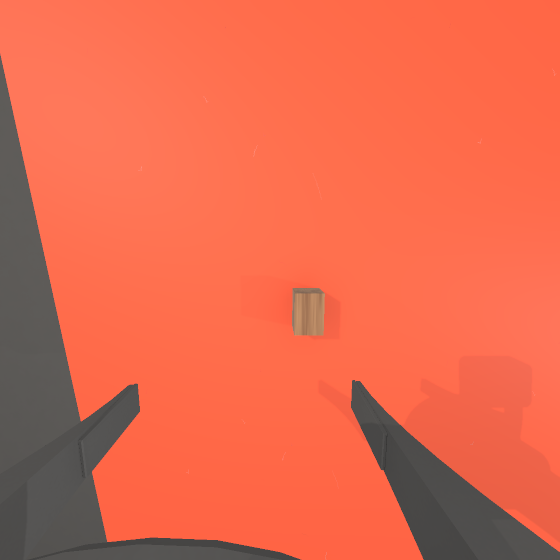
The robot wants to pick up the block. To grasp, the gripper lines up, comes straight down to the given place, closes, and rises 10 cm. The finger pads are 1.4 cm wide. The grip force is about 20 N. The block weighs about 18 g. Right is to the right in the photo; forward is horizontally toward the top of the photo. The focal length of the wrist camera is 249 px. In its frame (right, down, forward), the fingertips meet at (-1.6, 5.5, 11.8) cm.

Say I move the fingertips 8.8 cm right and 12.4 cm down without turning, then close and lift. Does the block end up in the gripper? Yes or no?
No
